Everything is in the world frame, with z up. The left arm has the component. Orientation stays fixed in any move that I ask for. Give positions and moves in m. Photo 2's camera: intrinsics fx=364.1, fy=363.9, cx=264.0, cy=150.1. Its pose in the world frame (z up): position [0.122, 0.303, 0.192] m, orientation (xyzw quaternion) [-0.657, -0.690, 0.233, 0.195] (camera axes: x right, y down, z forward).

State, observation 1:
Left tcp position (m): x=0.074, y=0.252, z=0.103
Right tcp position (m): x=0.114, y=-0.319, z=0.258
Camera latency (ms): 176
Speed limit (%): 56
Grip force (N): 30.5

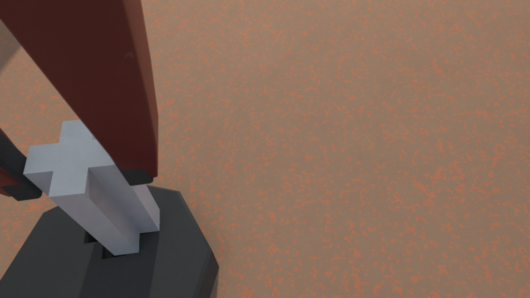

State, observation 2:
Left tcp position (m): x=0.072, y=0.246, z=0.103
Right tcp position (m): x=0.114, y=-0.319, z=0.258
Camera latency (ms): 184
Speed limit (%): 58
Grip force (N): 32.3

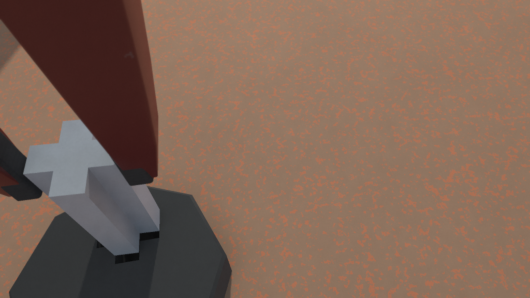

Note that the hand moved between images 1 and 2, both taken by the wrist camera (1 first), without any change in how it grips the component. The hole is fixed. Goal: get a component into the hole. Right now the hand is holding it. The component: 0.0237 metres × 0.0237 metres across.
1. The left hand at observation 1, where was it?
x=0.074, y=0.252, z=0.103

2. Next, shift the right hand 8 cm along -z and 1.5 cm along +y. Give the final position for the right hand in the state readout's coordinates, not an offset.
x=0.114, y=-0.304, z=0.178
